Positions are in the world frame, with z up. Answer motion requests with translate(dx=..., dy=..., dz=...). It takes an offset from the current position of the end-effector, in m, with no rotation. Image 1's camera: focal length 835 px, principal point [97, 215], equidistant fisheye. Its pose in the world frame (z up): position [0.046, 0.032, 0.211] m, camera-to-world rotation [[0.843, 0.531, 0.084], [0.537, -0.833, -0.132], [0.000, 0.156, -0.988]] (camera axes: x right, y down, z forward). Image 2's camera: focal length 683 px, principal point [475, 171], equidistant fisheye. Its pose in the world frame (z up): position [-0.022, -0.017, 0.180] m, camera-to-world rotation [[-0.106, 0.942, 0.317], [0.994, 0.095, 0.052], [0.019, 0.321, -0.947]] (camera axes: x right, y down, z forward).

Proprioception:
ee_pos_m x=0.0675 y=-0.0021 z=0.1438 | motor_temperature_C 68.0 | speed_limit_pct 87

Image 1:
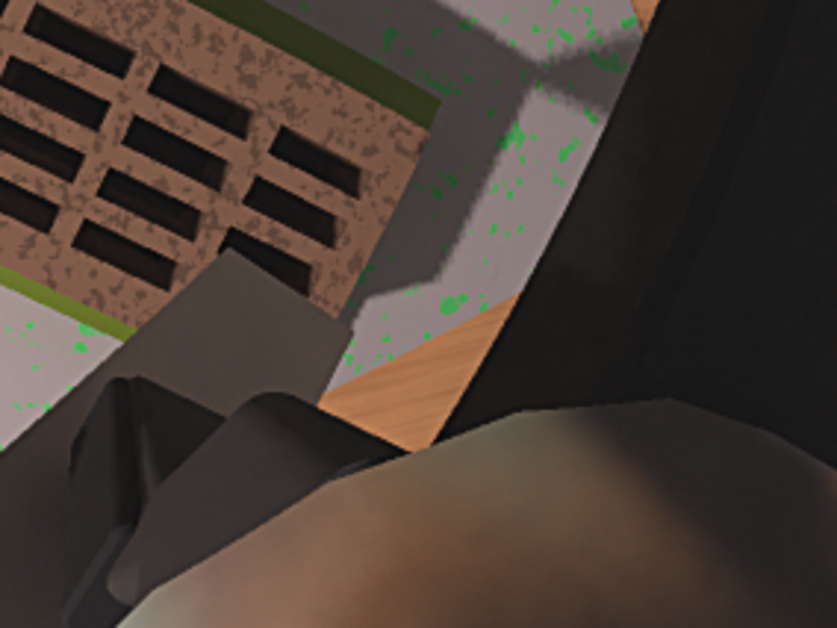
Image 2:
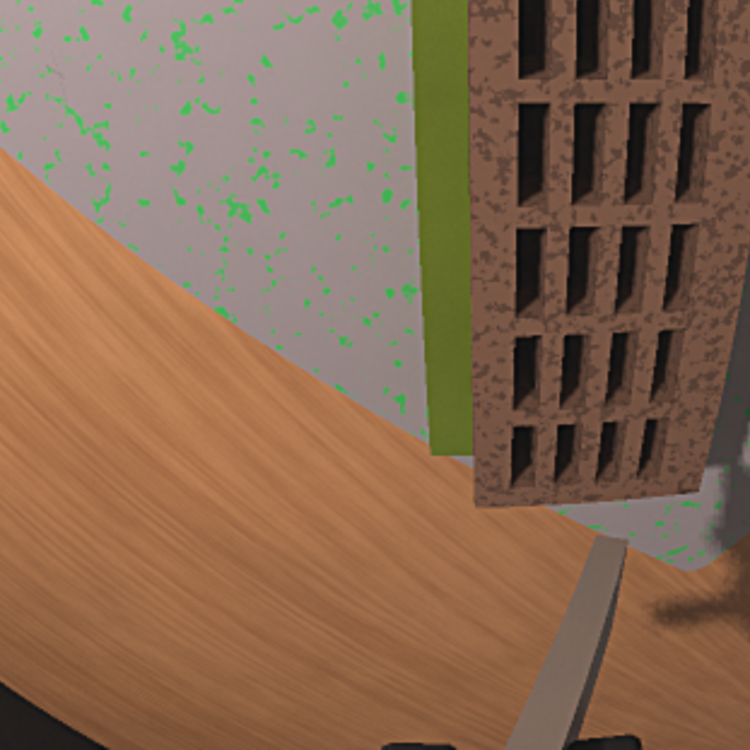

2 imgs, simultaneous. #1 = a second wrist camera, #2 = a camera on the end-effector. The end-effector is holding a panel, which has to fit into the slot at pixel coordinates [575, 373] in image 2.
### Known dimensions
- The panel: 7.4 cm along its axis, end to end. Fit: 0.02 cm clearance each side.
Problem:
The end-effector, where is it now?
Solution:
x=0.0675 y=-0.0021 z=0.1438
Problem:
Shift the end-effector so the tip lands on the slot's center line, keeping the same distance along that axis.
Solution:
translate(dx=-0.0164, dy=-0.0022, dz=0.0000)
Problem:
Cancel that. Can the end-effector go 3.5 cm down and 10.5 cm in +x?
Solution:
translate(dx=0.1050, dy=0.0000, dz=-0.0350)
